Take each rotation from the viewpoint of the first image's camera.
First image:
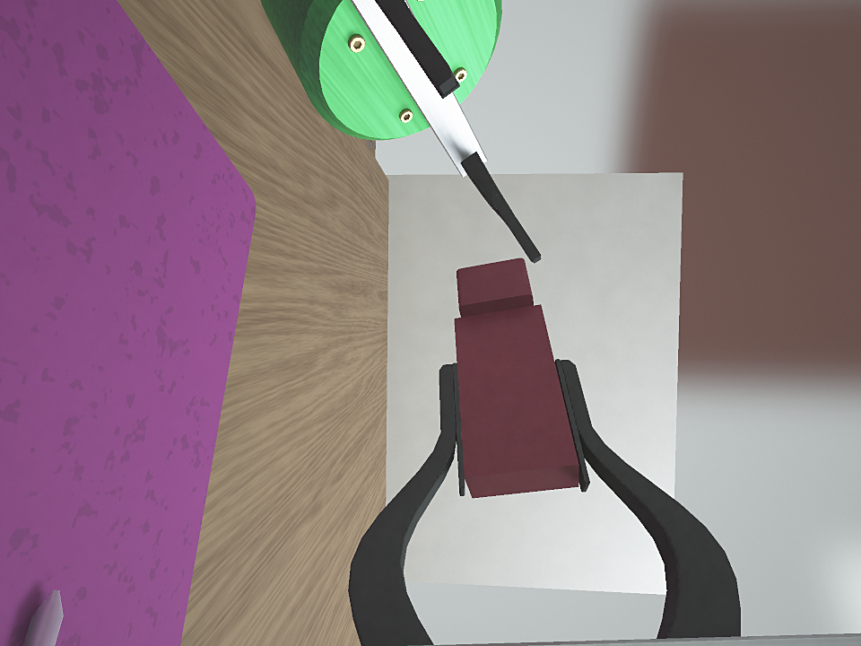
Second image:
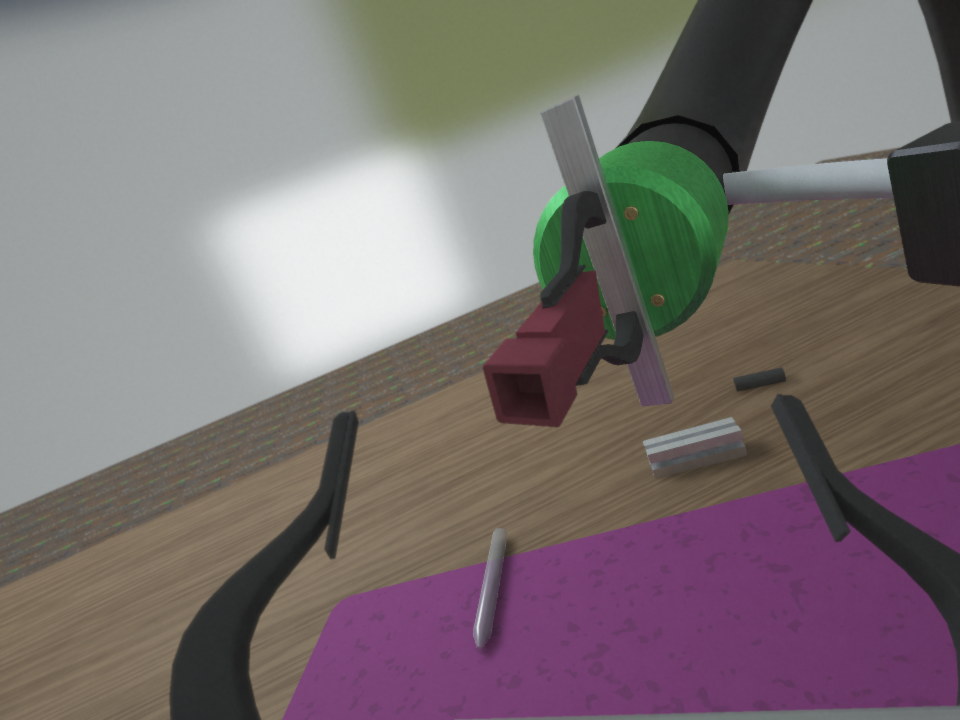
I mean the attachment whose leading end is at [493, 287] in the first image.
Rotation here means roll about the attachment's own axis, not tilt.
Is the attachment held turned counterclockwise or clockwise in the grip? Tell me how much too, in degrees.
counterclockwise, 10°
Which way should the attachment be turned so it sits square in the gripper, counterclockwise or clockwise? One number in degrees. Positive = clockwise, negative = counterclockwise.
10
